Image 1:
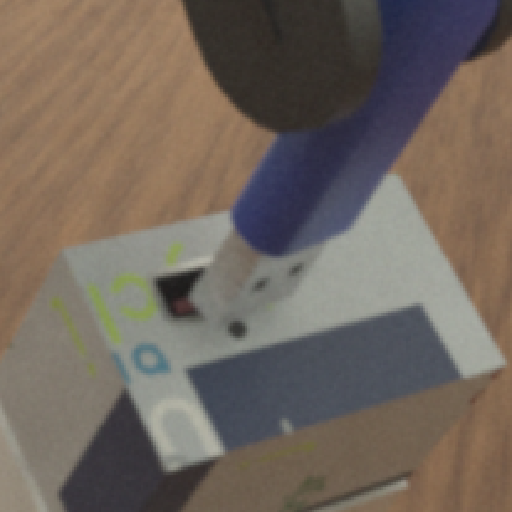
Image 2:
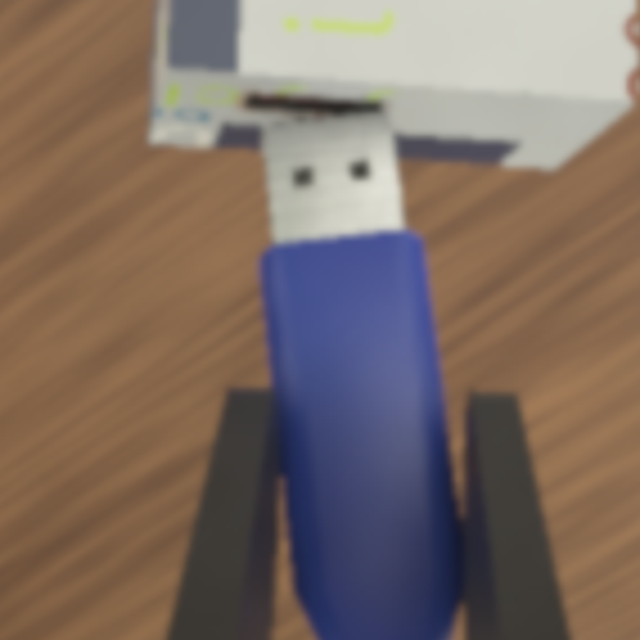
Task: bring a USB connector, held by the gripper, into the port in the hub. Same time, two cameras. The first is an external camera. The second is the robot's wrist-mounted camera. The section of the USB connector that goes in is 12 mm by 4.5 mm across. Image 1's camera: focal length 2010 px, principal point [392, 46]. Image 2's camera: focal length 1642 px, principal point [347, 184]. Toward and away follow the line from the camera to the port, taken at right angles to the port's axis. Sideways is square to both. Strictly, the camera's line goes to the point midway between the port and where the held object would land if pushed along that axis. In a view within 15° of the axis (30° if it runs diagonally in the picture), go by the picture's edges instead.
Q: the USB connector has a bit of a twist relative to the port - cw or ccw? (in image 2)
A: ccw

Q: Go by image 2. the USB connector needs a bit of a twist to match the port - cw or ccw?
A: cw

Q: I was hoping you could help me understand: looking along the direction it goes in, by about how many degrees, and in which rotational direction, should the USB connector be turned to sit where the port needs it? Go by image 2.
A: 11.0° clockwise

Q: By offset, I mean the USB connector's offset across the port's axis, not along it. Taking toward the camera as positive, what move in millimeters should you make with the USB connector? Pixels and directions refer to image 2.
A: 2.6 mm

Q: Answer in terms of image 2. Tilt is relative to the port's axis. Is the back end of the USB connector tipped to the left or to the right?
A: right

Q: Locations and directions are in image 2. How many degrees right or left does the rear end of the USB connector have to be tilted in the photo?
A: 7.5° left.

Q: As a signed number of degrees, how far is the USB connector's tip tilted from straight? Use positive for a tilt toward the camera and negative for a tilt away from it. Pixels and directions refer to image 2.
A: -4.7°

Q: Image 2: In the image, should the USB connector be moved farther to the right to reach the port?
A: No

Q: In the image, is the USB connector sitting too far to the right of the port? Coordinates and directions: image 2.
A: Yes

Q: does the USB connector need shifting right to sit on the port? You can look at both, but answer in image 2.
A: no
